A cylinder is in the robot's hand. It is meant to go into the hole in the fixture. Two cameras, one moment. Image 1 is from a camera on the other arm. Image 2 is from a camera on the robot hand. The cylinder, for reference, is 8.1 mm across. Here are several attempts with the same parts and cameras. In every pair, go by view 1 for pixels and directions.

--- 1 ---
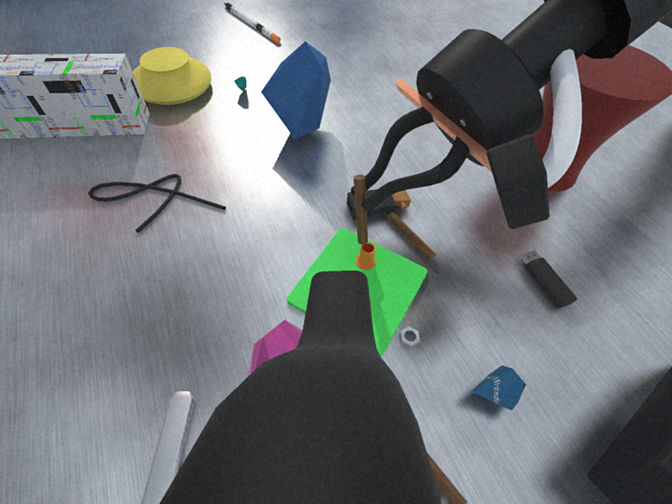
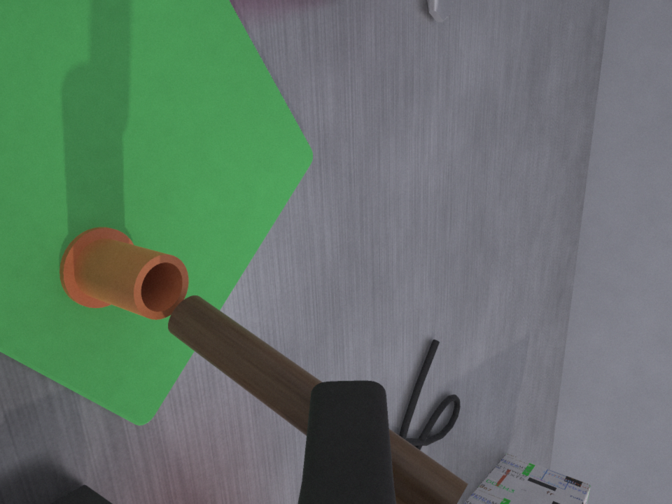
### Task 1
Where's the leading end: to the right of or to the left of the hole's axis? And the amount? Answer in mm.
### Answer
Left, 5.1 mm

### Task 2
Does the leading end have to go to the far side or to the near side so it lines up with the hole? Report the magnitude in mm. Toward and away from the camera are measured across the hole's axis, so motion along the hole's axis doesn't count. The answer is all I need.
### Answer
Near side, 3.5 mm

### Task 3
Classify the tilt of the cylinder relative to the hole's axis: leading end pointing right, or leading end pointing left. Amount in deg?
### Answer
Right, 11.1 degrees

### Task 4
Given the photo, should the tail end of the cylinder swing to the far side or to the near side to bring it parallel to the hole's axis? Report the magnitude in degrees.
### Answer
Near side, 15.0 degrees
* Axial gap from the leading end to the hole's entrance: 2.3 mm

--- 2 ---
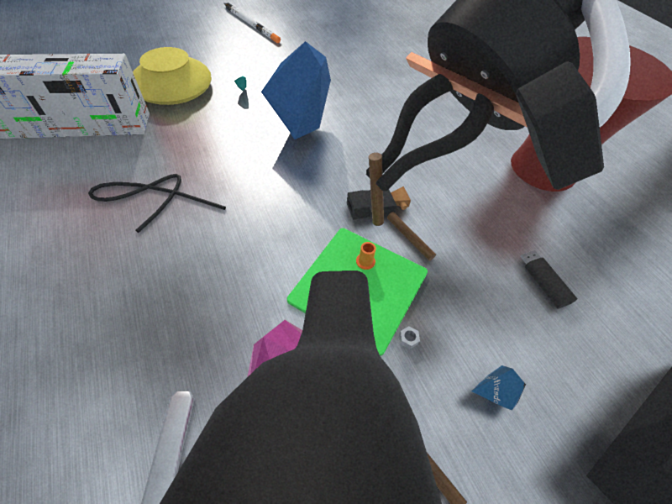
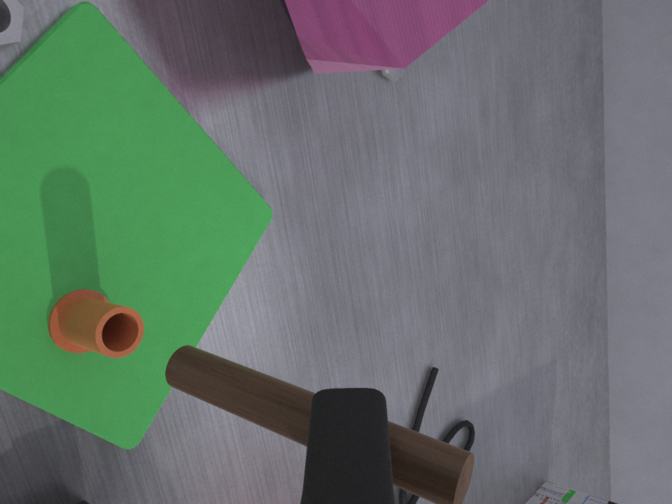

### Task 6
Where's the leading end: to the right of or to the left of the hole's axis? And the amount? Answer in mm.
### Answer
Right, 3.0 mm

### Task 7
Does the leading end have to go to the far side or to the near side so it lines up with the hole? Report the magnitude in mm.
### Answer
Near side, 2.6 mm

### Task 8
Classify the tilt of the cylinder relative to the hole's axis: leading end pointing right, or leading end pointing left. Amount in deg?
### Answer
Right, 11.1 degrees

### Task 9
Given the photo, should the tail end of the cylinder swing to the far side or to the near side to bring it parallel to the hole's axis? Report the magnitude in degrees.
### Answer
Near side, 4.4 degrees
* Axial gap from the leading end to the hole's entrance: 28.7 mm

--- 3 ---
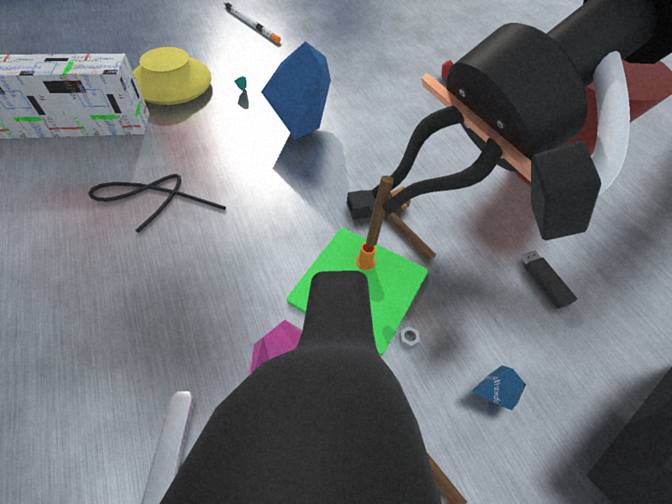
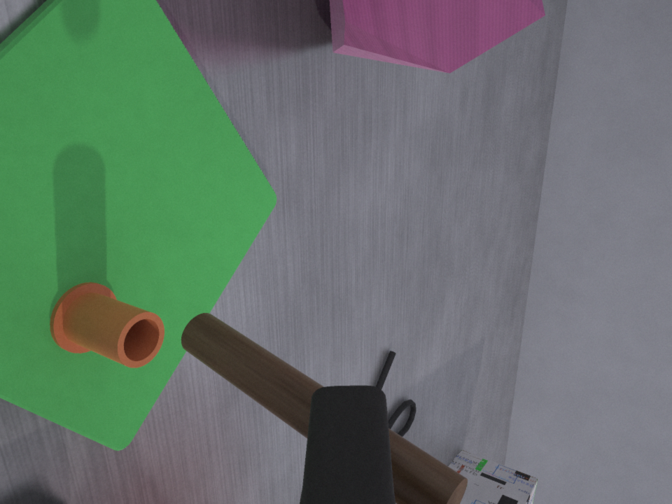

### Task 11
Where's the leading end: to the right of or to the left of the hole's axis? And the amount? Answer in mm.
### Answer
Right, 1.3 mm

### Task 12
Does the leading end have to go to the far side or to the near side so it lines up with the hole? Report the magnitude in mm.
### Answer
Far side, 5.3 mm

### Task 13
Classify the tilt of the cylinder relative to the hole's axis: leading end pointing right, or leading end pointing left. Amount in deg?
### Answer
Left, 1.5 degrees

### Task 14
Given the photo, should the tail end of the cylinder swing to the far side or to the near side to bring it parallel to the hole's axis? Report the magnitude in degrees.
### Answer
Near side, 10.7 degrees
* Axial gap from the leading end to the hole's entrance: 14.5 mm

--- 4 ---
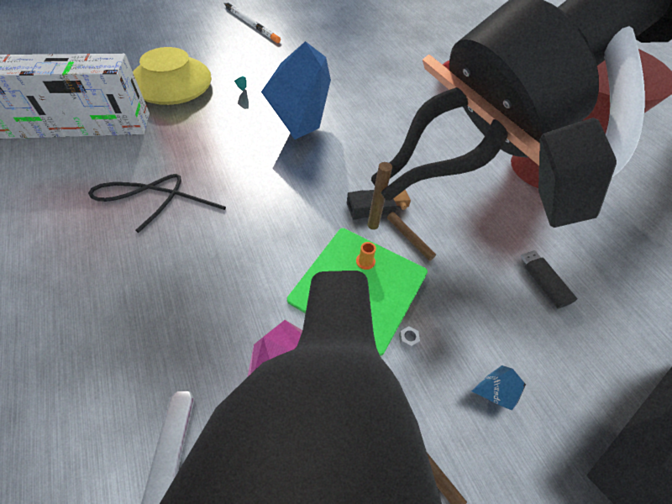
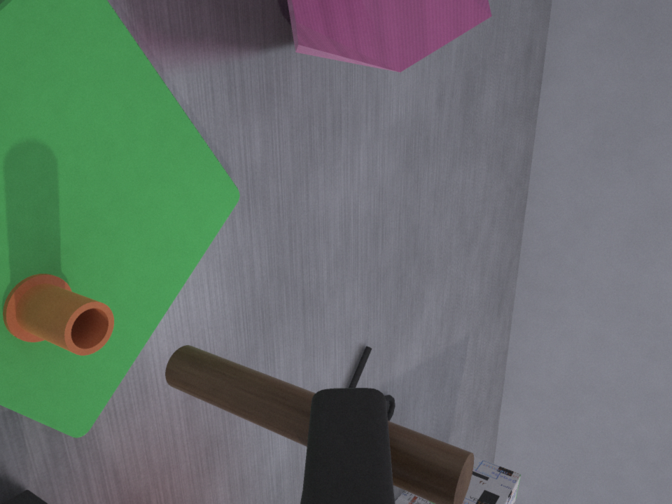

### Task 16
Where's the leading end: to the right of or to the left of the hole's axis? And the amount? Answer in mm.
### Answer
0.0 mm

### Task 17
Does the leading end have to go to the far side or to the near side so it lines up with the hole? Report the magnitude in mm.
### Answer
0.0 mm

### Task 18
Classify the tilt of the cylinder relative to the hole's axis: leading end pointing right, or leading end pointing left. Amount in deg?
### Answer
0.0 degrees

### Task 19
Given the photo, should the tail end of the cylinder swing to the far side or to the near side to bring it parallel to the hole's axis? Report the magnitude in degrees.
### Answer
0.0 degrees
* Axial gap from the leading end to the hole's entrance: 27.1 mm

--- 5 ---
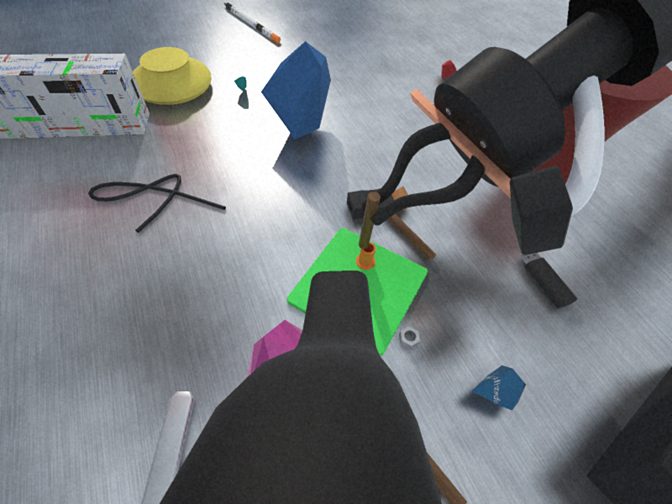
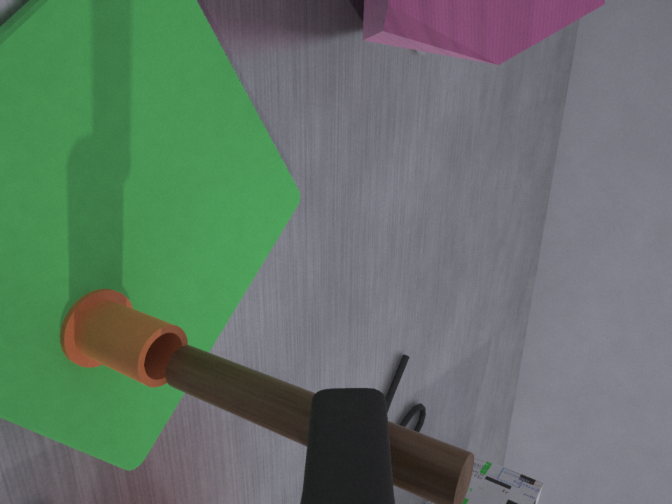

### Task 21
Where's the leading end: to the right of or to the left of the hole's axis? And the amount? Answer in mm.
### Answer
Left, 4.1 mm

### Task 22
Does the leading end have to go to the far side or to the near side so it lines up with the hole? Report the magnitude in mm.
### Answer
Near side, 1.1 mm

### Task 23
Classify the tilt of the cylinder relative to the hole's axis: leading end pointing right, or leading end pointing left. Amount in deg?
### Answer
Left, 1.0 degrees

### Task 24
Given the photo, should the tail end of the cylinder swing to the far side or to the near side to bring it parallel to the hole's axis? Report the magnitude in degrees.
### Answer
Far side, 1.2 degrees
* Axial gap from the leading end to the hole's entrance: 1.4 mm

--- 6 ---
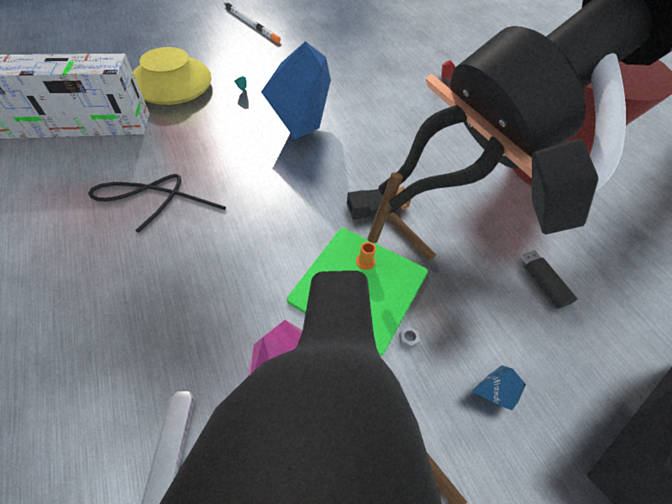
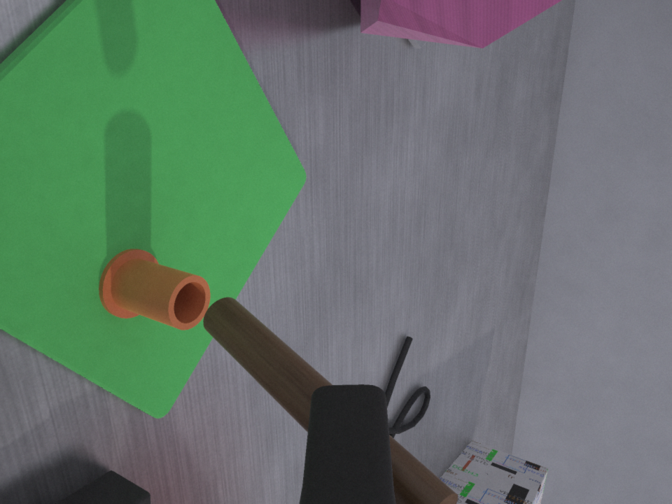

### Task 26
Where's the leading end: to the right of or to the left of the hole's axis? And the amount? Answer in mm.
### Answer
Right, 1.7 mm

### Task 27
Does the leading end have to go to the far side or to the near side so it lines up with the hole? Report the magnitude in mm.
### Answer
Near side, 0.5 mm

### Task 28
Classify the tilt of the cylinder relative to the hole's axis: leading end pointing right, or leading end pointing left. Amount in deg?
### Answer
Left, 7.2 degrees

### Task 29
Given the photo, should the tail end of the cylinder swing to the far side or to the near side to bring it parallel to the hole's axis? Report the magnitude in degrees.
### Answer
Near side, 17.6 degrees
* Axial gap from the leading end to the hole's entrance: 10.3 mm
